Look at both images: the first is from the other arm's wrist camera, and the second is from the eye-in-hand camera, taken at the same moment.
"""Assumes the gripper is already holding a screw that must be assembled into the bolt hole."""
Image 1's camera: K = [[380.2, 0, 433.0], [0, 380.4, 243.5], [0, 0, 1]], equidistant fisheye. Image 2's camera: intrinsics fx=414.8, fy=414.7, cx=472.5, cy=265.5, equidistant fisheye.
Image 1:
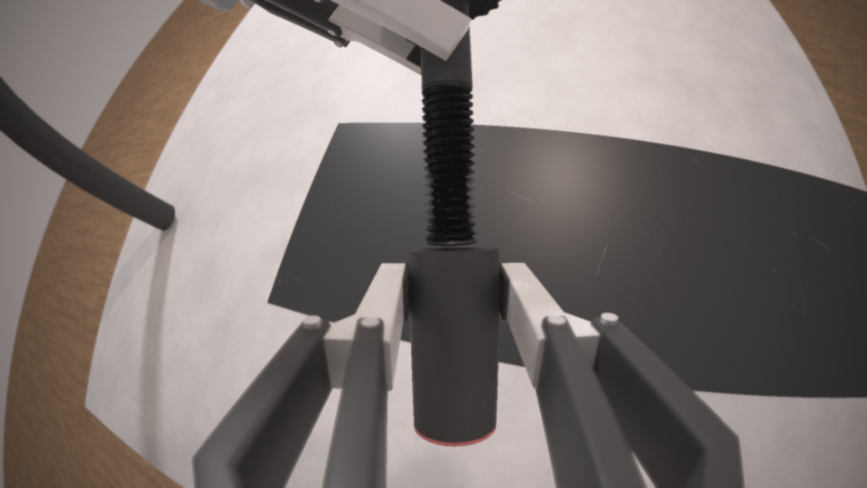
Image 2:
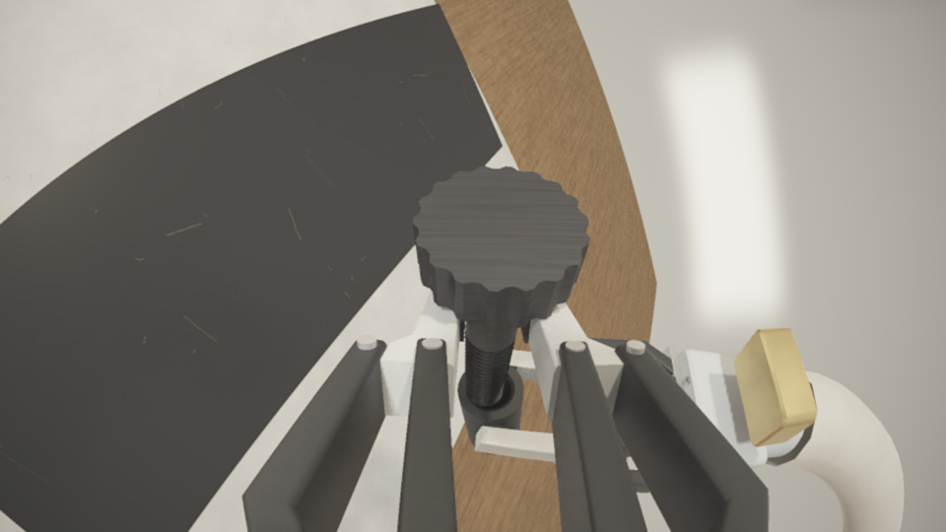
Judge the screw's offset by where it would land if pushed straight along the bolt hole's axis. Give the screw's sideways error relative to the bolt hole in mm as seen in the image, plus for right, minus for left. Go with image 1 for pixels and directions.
-0.9 mm
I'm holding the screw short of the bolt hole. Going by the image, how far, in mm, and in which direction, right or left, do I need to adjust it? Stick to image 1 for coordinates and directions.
0.9 mm, right
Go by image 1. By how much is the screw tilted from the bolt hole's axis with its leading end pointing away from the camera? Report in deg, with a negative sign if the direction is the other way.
+5
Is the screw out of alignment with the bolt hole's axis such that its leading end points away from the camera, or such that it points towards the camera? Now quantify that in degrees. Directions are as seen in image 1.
away, 5 deg
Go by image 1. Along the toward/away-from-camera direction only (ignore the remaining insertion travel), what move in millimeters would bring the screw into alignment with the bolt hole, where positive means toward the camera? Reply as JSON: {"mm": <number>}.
{"mm": 2.9}
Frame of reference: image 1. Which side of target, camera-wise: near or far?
Far.
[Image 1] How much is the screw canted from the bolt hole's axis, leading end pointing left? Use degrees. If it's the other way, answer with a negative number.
0
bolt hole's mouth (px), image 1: [453, 249]
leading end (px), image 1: [451, 243]
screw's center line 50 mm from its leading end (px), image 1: [447, 110]
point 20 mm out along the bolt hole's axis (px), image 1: [452, 194]
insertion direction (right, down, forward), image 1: [0.02, 1.00, 0.04]
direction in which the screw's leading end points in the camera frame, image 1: [0.03, 0.99, 0.12]
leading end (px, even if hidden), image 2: [484, 388]
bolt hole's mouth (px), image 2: [490, 388]
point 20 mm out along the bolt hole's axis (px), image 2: [489, 371]
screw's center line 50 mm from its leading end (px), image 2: [490, 339]
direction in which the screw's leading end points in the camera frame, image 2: [-0.02, 0.64, 0.77]
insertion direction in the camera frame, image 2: [0.07, 0.64, 0.76]
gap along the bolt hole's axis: 2.1 mm
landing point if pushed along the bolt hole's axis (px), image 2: [484, 390]
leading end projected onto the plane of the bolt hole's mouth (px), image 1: [451, 248]
